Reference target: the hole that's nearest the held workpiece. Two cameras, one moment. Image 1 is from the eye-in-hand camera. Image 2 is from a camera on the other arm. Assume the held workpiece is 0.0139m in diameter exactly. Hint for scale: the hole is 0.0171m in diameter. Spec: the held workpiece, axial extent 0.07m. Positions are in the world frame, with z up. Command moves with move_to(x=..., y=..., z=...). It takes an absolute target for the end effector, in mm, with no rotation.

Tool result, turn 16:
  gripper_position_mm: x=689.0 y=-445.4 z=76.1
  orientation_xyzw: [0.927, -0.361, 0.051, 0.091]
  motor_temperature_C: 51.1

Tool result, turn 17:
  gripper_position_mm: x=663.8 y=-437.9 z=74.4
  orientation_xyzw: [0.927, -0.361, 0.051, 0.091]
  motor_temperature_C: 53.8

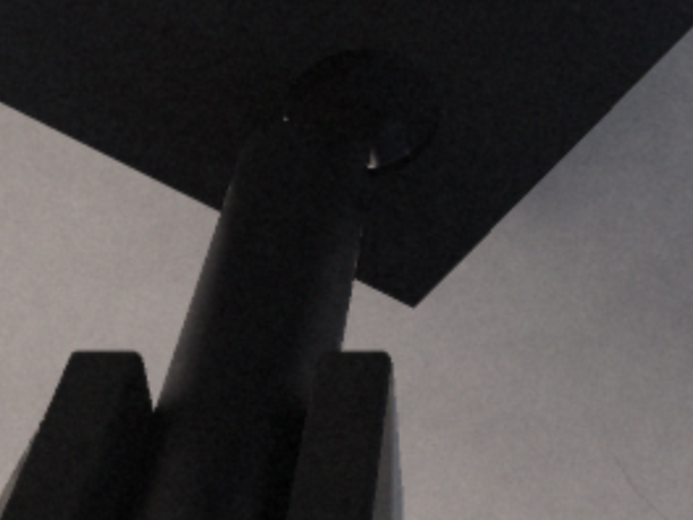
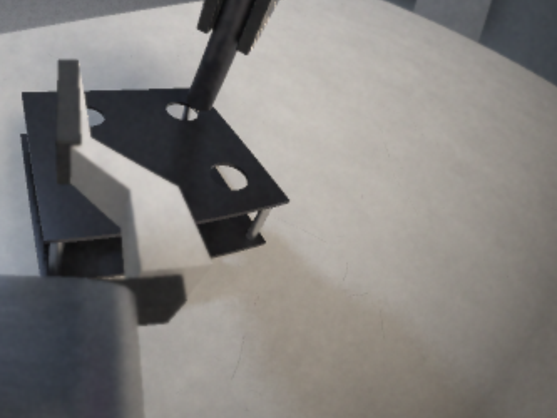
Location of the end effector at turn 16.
x=689.0 y=-445.4 z=76.1

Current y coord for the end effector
-437.9 mm

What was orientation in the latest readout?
[0.927, -0.361, 0.051, 0.091]
